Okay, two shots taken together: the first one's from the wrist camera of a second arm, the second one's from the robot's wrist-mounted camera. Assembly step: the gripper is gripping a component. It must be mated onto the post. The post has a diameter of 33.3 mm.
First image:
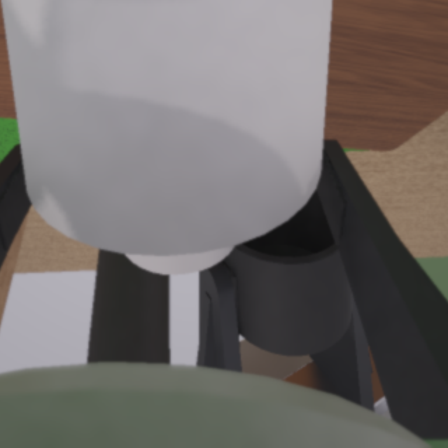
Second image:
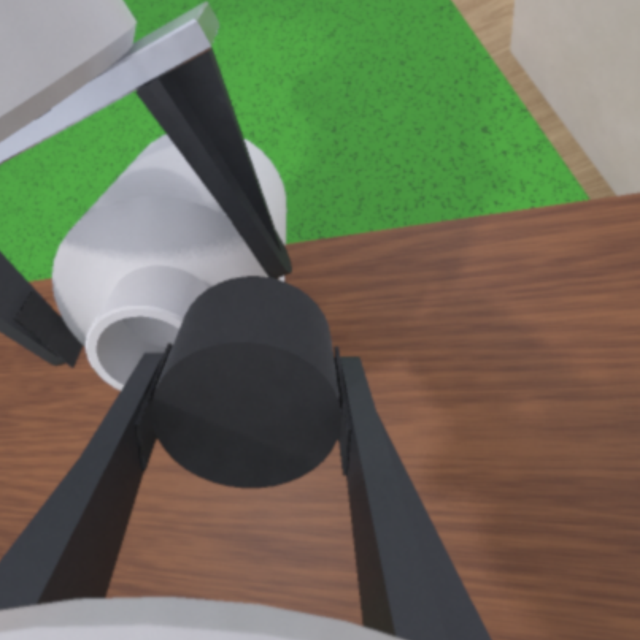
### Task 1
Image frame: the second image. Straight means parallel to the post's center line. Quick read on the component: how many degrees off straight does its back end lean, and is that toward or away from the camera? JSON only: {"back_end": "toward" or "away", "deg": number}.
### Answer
{"back_end": "toward", "deg": 5.4}
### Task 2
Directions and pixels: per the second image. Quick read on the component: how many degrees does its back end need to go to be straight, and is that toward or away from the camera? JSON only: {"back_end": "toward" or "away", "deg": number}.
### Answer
{"back_end": "away", "deg": 5.4}
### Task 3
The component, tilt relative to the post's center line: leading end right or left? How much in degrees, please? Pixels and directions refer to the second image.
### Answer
1.4° right
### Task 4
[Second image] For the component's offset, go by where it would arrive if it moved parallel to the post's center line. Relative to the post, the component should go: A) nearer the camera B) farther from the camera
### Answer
B
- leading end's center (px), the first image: (282, 215)
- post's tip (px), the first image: (180, 226)
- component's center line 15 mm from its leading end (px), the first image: (283, 261)
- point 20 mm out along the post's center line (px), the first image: (181, 285)
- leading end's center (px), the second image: (255, 341)
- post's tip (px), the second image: (147, 356)
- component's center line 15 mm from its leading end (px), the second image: (250, 381)
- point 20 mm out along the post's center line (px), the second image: (123, 418)
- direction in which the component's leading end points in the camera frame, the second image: [0.02, -0.38, 0.92]
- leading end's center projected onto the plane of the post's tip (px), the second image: (256, 336)
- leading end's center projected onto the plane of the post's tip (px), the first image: (282, 209)
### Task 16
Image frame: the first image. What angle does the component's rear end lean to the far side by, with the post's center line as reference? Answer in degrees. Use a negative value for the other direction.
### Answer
-4.7
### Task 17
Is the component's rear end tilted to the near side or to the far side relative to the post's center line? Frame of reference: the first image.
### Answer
near side
